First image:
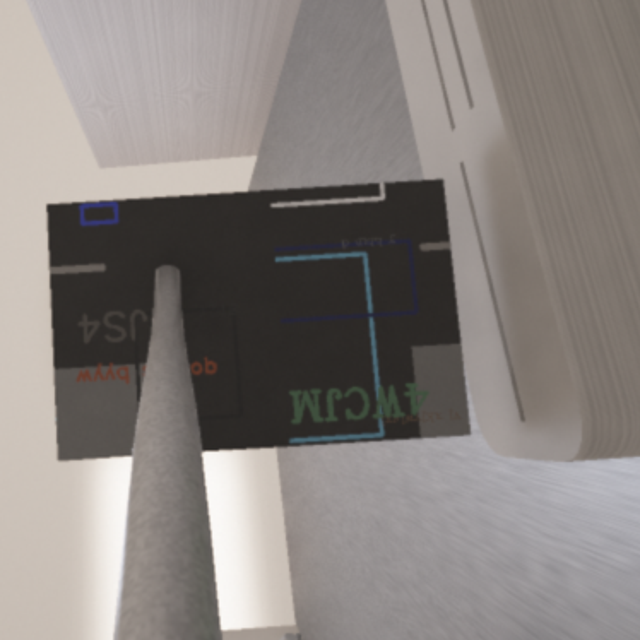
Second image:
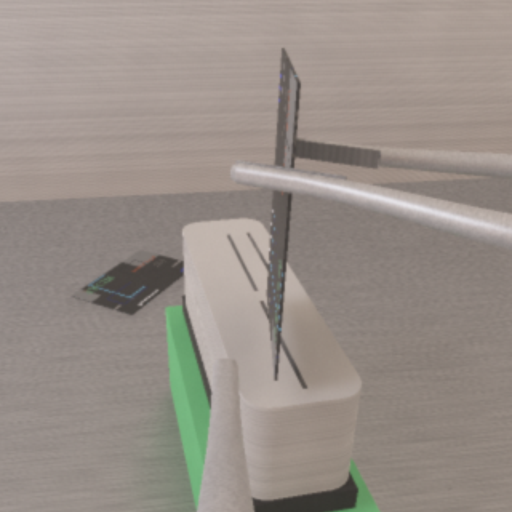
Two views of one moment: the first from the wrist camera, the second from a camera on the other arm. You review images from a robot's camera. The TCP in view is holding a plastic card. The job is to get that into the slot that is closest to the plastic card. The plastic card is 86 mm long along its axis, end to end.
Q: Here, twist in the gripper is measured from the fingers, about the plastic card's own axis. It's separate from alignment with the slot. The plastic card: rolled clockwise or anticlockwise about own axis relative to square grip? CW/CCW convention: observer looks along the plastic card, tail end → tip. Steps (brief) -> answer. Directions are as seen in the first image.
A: Across its tip, its midline runs from (443, 185) to (470, 428)
Square in the fingers, that would run from (470, 188) to (444, 405)
So it's rolled about 26° anticlockwise
So: anticlockwise

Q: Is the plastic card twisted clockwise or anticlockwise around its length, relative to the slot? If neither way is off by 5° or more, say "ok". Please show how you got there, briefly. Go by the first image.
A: Across its tip, its midline runs from (443, 185) to (470, 428)
Matched to the slot, that would run from (433, 192) to (483, 431)
So it's rolled about 12° clockwise
So: clockwise

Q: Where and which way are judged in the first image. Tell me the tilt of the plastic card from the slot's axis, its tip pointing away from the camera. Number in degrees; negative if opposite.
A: +1

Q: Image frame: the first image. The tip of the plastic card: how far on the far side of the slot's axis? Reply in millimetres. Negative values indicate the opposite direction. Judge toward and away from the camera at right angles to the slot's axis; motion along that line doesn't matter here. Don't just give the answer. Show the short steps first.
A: The first image: tip at (456, 304), slot at (490, 283)
The second image: tip at (271, 332), slot at (281, 340)
Let g be the gap along the axis, d the offset away from the first image's camera, and s the offset downward in the first image
s ≈ 3.9 mm
In the first image it looks 6.8 mm out along the axis: 0.9 g + 0.44 d - 0.01 s = 6.8
In the second image it looks -3.4 mm across the axis (right is positive): -0.99 d + 0.13 s = -3.4
Solving: g = 5.7 mm, d = 3.9 mm
So: +3.9

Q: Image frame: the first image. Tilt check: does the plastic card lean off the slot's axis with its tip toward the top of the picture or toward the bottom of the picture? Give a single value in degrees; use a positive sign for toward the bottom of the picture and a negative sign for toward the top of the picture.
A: +1
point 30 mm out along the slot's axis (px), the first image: (344, 294)
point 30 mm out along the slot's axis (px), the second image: (285, 263)
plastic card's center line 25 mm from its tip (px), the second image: (275, 266)
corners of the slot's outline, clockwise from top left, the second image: (259, 302), (264, 301), (307, 387), (302, 387)
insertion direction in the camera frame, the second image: [0.00, 0.85, 0.52]
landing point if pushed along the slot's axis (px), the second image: (270, 346)
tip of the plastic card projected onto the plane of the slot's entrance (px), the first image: (483, 302)
